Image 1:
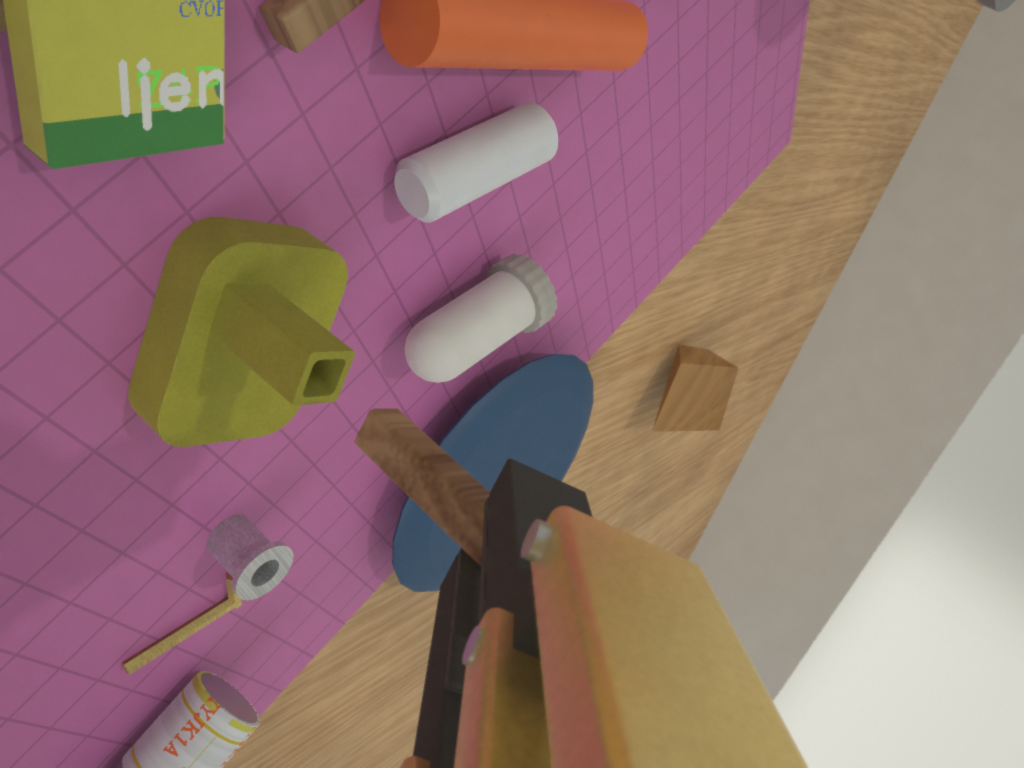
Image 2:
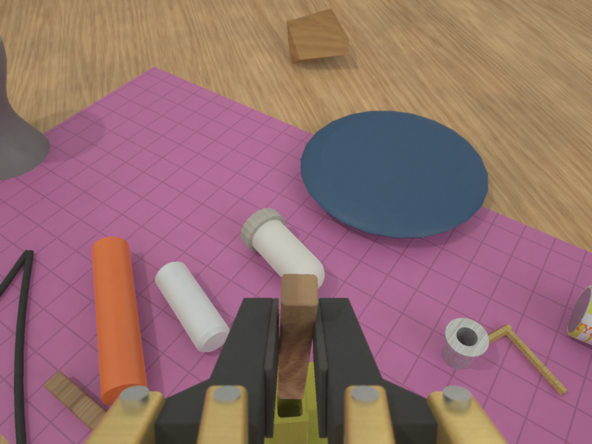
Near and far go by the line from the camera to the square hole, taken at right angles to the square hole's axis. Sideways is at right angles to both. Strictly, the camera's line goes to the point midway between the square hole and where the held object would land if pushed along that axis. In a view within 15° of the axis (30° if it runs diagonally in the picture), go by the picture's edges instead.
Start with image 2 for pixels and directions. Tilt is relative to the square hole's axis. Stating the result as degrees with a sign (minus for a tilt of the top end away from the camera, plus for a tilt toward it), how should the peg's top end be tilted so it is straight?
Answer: -2°
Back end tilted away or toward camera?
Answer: toward
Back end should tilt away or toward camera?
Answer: away
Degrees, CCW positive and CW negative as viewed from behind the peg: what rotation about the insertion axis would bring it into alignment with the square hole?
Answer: 4°
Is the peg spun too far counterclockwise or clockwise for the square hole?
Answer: Clockwise
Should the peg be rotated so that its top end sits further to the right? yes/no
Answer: no
